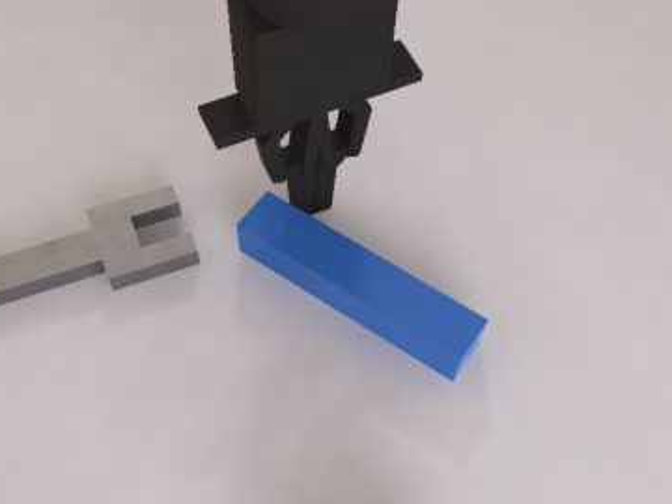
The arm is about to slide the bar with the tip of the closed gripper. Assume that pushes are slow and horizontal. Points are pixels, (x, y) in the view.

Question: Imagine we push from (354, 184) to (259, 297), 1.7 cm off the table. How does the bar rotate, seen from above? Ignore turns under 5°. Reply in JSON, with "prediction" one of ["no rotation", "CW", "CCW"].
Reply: {"prediction": "CCW"}
